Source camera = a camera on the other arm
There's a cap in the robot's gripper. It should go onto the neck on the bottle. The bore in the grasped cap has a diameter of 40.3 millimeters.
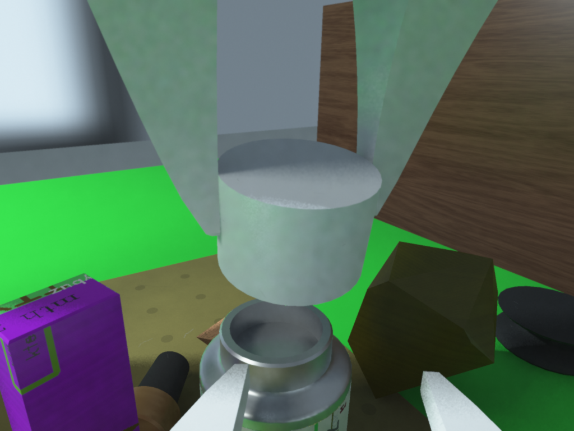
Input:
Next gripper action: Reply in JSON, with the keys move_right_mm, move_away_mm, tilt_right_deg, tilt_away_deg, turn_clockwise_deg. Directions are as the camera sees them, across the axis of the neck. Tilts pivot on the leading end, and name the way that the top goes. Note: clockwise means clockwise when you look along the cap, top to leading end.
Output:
{"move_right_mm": -4.1, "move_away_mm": 1.6, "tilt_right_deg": -3, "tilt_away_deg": 11, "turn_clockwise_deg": 0}

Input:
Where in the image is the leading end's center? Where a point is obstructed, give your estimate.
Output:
[290, 255]

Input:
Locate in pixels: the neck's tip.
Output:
[276, 326]

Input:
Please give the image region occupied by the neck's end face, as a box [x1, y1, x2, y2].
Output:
[221, 296, 330, 363]

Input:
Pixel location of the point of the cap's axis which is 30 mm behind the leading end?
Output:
[299, 167]

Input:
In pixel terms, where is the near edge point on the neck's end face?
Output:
[274, 364]

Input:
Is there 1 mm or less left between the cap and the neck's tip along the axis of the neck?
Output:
No

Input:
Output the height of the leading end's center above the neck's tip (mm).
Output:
28 mm

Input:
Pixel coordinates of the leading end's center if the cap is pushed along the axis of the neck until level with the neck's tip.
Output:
[288, 329]

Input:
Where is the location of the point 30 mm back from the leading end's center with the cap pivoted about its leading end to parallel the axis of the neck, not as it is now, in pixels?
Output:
[292, 161]
